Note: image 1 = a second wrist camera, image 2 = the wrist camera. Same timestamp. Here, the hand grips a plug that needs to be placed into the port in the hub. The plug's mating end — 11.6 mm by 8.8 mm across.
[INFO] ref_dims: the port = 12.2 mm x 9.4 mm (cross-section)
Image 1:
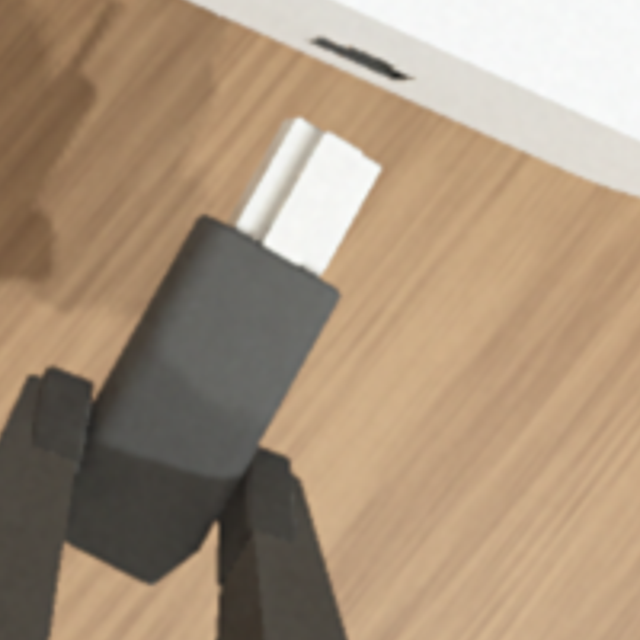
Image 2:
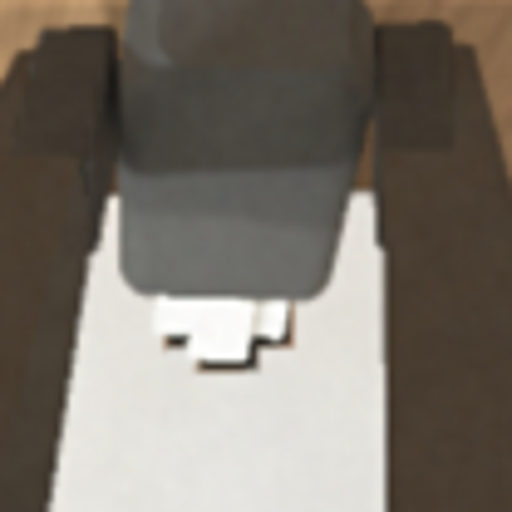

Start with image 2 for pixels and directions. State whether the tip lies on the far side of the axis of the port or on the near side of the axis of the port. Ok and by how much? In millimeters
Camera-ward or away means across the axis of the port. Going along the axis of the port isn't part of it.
Near side, 2.9 mm

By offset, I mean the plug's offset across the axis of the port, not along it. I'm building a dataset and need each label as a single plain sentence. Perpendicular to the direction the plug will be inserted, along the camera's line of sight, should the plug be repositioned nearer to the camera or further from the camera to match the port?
It should be repositioned further from the camera.

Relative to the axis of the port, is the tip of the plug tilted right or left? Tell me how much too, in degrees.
Left, 7°

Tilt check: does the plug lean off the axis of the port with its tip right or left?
Left

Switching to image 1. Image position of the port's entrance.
(360, 59)

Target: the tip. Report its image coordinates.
(332, 141)

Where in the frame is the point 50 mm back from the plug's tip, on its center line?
(123, 513)

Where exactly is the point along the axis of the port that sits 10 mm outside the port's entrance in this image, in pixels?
(329, 134)

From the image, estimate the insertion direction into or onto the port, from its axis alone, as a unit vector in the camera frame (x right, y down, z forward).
[0.38, -0.92, 0.06]

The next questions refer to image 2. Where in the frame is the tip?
(219, 299)

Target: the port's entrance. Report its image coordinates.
(230, 309)

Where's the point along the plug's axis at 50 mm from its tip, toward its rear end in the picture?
(250, 46)

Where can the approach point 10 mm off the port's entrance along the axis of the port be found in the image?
(222, 271)

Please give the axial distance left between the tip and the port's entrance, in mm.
11.0 mm

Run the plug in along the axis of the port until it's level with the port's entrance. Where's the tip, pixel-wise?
(228, 340)

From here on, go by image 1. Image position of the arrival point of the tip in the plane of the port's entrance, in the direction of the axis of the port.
(367, 57)

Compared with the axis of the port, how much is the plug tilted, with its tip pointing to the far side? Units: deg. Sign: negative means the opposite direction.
2

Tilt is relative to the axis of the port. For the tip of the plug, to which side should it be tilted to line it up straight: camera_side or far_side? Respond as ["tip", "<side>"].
["tip", "camera_side"]
